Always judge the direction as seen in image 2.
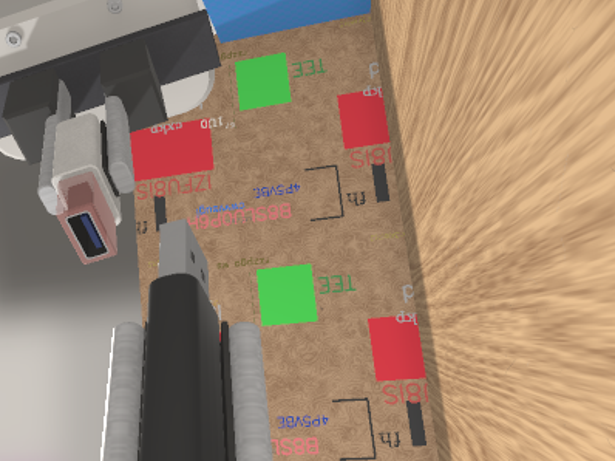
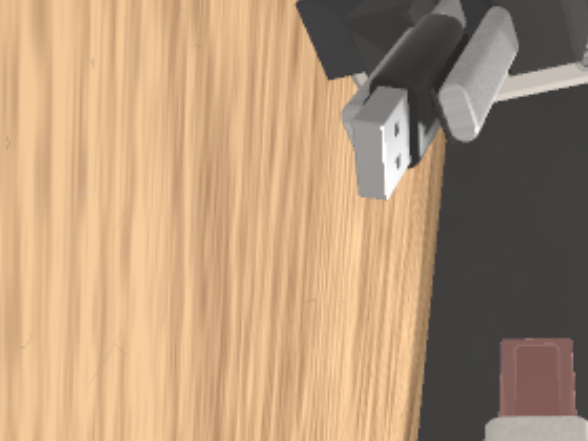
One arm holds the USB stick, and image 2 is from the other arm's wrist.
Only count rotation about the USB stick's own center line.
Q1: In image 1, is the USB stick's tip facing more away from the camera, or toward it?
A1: away

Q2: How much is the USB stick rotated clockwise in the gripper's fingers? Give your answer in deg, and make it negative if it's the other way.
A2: 19
